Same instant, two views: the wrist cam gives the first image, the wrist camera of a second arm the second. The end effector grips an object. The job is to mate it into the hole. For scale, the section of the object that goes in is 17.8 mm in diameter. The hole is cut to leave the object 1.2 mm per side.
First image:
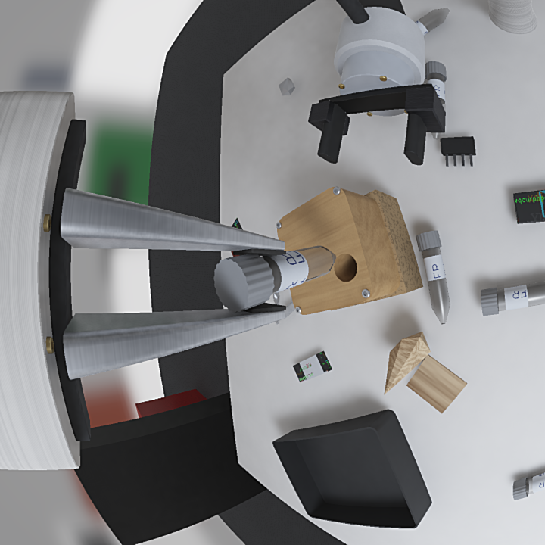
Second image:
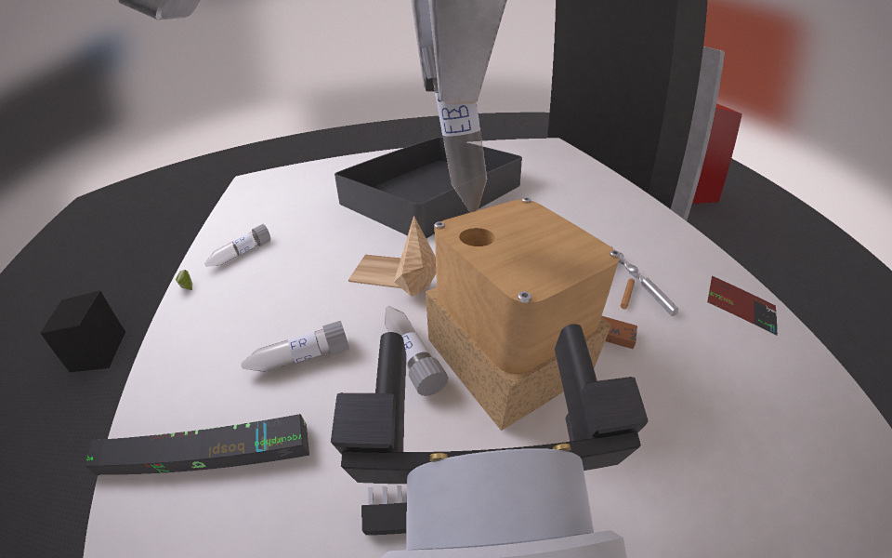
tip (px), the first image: (333, 256)
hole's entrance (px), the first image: (345, 267)
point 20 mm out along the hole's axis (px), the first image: (328, 269)
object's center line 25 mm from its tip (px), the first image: (311, 263)
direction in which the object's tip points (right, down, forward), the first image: [0.67, -0.18, 0.72]
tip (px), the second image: (473, 210)
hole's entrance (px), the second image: (477, 236)
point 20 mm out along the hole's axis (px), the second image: (478, 204)
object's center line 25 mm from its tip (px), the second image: (466, 163)
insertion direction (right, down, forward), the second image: [0.02, 0.79, 0.61]
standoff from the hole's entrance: 21 mm
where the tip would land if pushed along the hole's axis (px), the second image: (472, 245)
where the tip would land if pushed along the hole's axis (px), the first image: (351, 256)
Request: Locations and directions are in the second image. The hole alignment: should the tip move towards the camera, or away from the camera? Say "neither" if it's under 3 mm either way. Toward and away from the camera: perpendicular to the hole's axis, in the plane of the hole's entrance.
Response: away
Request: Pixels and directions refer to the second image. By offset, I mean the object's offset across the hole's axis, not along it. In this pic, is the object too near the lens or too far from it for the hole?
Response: Too near
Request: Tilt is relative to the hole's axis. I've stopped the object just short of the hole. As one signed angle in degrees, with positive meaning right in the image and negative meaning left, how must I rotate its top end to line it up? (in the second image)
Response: 9°
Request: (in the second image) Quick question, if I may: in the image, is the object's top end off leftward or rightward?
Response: It is off 9° leftward.
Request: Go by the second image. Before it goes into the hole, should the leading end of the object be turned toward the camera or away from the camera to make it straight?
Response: away
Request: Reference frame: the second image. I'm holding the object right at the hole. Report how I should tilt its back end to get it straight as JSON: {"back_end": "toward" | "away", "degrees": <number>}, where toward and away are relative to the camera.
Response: {"back_end": "toward", "degrees": 4}
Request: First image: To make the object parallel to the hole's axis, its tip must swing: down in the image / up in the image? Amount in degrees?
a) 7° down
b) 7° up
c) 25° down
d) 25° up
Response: a
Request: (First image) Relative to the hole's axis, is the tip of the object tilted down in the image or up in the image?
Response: up
